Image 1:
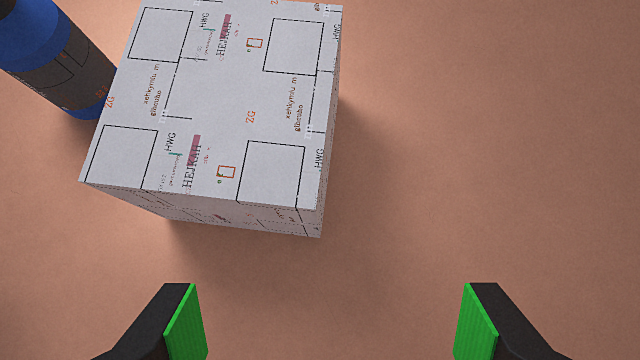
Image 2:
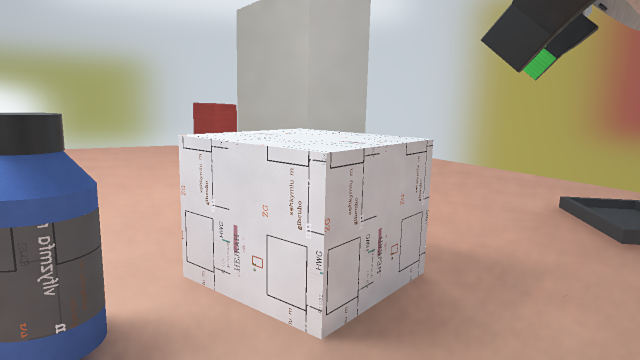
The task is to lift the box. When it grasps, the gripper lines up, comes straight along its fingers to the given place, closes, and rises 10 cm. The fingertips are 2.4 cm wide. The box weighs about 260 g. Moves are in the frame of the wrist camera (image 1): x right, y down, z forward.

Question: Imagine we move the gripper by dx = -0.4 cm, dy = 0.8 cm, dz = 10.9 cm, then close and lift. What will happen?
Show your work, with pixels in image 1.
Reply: Open fingertips: [259, 257] and [376, 257]
Their height above the table: 2.6 cm
Way in: clear.
Between the pads: nothing. They close 0.8 cm to the side of it.
Answer: The fingers miss it, and close on air.
